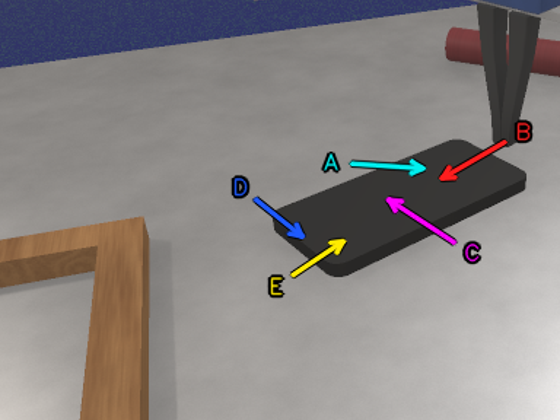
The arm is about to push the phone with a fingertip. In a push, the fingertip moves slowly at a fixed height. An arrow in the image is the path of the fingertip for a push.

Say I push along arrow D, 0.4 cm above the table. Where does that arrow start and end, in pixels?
From (256, 199) to (302, 236)

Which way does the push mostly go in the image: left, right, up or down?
right

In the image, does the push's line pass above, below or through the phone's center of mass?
Below it

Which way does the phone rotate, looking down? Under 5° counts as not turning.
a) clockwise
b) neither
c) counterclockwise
c
